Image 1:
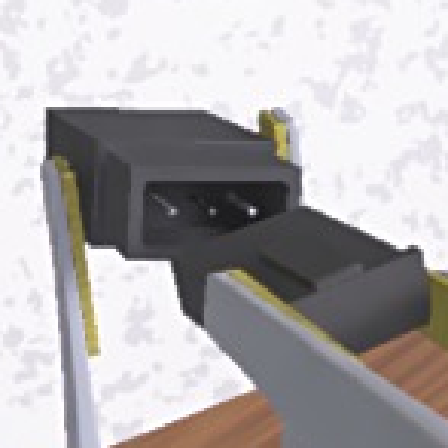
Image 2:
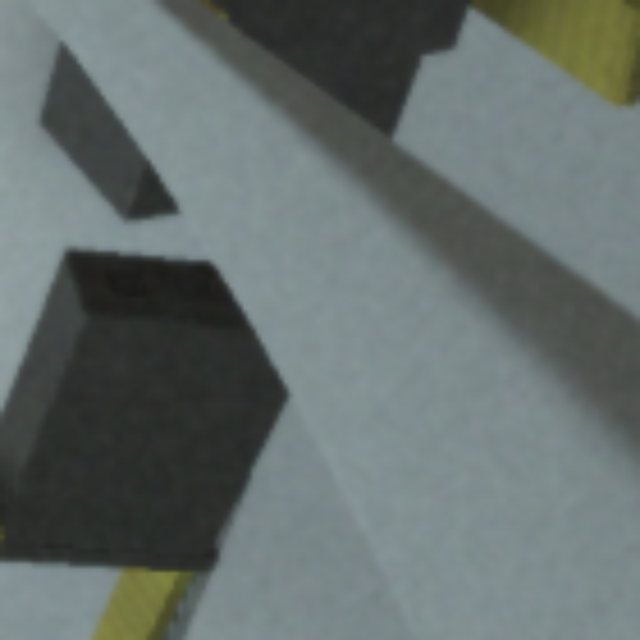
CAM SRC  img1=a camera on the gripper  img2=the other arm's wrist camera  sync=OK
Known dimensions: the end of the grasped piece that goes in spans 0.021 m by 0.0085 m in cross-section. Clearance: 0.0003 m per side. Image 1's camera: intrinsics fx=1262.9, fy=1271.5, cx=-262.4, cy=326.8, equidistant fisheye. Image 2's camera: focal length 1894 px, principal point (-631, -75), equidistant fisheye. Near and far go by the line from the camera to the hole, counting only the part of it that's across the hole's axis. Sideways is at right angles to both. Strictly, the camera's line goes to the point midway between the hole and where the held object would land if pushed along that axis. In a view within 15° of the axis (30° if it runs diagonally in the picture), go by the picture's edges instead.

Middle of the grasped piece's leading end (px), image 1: (245, 259)
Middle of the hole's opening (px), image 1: (216, 213)
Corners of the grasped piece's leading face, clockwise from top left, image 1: (166, 256), (308, 201), (320, 262), (181, 317)
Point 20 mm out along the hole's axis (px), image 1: (273, 250)
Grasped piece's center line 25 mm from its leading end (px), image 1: (337, 315)
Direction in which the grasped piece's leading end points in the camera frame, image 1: [-0.05, -0.29, 0.95]
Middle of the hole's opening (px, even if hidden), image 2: (212, 149)
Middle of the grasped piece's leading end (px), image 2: (194, 289)
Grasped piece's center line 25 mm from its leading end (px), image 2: (94, 512)
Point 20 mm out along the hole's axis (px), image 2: (143, 347)
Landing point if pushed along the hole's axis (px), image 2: (235, 175)
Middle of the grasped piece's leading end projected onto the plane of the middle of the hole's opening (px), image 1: (216, 238)
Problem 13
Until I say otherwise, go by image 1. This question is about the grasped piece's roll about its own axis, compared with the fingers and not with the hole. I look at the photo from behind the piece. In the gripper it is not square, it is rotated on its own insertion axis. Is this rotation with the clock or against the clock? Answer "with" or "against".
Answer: against
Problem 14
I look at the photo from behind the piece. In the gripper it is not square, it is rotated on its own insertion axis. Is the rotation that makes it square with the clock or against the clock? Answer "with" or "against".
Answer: with
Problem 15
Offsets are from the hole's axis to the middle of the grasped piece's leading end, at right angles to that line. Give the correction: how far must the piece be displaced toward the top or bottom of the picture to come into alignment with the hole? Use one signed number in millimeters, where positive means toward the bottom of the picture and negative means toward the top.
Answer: -2.8 mm
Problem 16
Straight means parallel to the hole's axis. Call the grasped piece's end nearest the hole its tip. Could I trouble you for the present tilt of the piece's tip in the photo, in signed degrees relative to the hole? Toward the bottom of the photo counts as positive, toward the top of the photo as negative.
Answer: +2.1°
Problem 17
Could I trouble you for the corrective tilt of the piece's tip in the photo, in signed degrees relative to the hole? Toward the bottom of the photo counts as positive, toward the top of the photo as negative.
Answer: -2.1°
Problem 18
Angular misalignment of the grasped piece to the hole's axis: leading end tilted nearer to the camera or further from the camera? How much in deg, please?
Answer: Nearer, 2.1°
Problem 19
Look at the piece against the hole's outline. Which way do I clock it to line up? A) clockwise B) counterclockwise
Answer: A
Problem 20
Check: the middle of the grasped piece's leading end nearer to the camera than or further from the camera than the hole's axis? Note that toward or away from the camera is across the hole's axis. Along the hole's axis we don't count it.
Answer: Further
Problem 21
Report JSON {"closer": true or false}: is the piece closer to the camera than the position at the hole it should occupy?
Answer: {"closer": false}
